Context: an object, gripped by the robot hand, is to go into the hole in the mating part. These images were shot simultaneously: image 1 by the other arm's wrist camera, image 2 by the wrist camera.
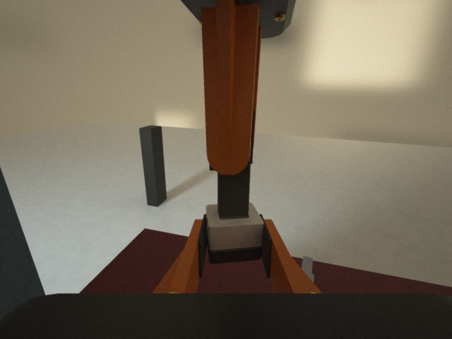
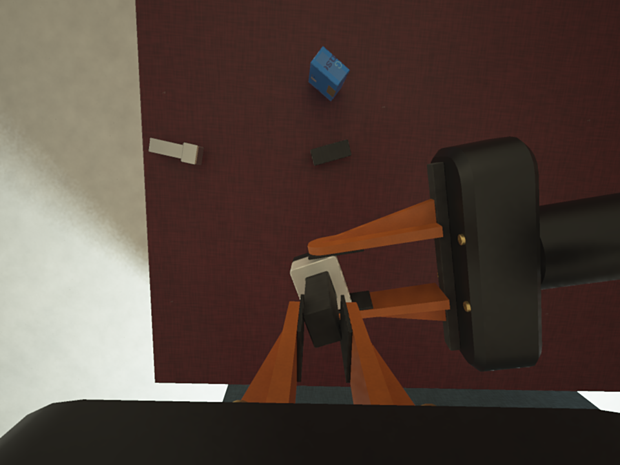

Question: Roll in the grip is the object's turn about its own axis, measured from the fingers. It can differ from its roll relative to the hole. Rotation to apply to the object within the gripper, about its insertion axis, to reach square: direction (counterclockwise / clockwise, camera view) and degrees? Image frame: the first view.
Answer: clockwise, 20°
